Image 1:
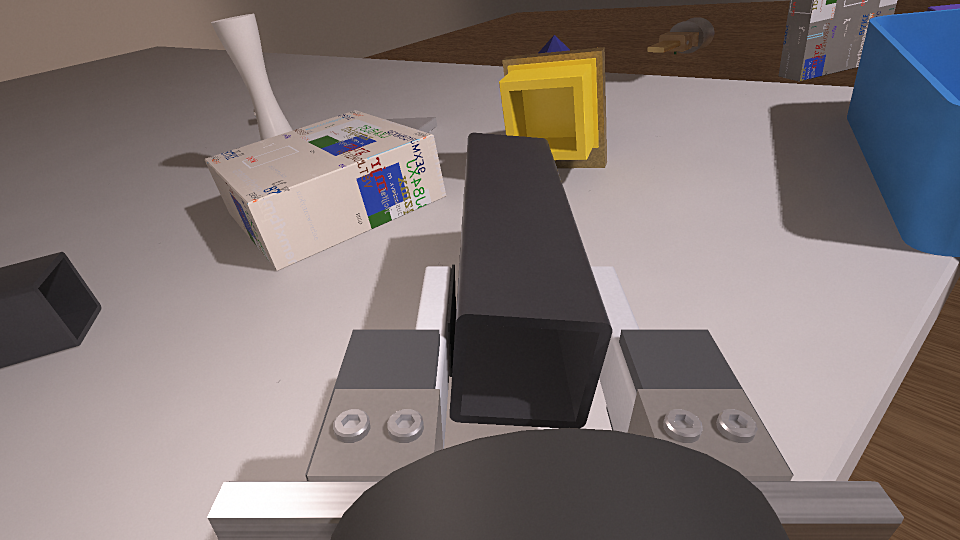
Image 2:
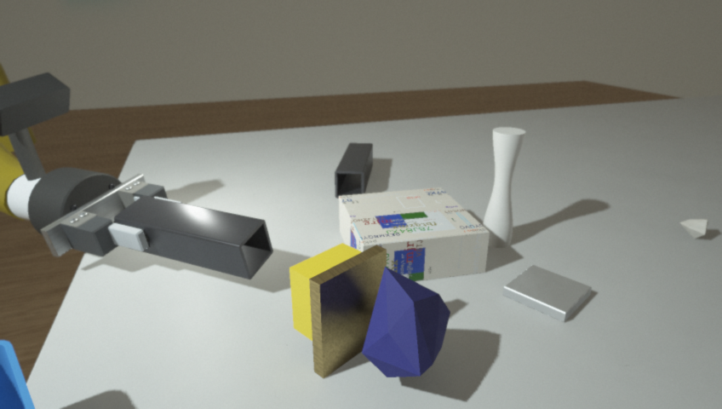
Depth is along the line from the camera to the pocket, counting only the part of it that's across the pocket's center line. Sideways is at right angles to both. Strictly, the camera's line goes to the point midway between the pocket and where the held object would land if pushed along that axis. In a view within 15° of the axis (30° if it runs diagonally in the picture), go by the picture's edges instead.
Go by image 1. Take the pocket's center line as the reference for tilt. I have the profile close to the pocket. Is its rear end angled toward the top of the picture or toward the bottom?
Top
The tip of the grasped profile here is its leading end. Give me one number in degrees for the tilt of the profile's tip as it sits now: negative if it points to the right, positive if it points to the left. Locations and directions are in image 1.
+20°
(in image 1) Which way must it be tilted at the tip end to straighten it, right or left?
right
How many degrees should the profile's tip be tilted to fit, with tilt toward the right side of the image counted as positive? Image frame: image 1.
20°
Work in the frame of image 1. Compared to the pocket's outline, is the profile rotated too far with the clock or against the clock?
with
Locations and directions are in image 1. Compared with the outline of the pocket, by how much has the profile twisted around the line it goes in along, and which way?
Clockwise, 14°.
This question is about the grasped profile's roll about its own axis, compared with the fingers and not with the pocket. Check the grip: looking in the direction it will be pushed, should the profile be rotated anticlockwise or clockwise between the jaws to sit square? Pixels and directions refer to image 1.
It should be rotated anticlockwise between the jaws.
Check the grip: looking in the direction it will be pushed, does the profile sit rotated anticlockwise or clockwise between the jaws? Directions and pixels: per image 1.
It sits rotated clockwise between the jaws.
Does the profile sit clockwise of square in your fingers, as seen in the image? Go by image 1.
Yes
